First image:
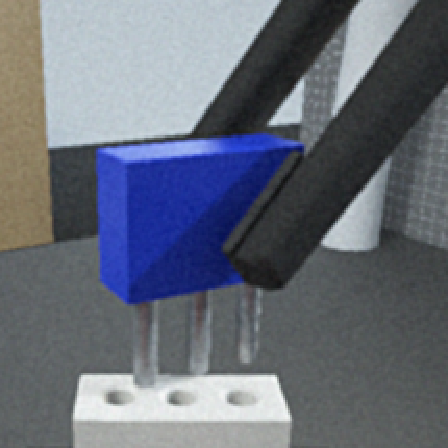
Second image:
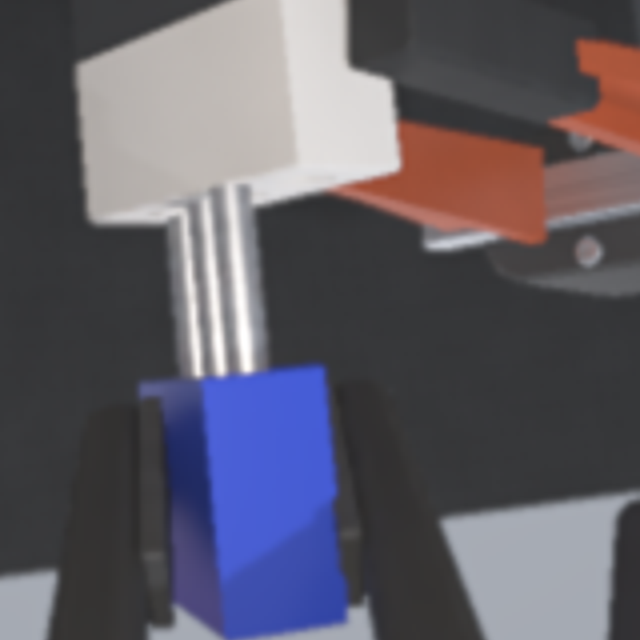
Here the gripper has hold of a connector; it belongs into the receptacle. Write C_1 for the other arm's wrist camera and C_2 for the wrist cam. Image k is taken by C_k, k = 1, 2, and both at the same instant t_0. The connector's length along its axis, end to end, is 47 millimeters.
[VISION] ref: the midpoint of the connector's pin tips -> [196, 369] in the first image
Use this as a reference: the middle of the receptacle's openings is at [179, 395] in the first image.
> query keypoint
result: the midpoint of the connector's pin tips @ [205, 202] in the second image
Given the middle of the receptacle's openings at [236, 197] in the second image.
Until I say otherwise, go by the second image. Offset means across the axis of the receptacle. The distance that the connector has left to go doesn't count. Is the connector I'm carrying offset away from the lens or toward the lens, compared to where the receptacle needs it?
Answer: It's offset toward the lens.
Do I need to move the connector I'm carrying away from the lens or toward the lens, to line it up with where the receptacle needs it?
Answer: I need to move it away from the lens.
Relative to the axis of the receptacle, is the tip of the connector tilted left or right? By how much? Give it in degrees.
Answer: 0°
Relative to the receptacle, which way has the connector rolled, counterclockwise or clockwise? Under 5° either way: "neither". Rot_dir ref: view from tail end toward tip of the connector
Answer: Counterclockwise
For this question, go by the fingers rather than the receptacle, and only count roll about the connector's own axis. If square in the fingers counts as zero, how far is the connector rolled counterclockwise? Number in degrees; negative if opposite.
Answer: -14
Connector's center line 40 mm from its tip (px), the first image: [201, 180]
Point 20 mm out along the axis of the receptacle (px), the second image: [252, 357]
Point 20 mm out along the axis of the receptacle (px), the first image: [181, 302]
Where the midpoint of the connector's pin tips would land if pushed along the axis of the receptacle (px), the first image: [196, 374]
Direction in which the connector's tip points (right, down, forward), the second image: [-0.10, -0.98, 0.15]
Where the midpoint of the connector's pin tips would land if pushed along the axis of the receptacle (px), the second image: [204, 191]
